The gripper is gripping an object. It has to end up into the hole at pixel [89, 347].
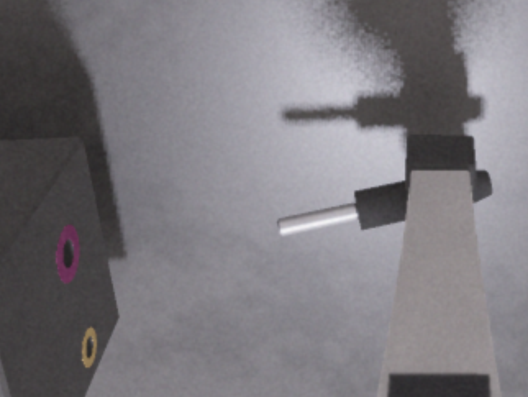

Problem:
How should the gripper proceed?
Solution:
Swing the object's tail end 10° down in the image and 6° toward the camera, pivoting on its tip. Move the object 23.5 mm down in the image and 10.5 mm away from the camera. Then push it straight in.
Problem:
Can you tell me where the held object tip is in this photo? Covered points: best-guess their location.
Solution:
[277, 227]
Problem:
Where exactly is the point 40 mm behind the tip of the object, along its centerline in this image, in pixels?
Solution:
[452, 190]
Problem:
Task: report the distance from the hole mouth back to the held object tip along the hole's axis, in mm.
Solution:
43.5 mm
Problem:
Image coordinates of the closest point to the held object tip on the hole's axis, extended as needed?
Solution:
[285, 336]
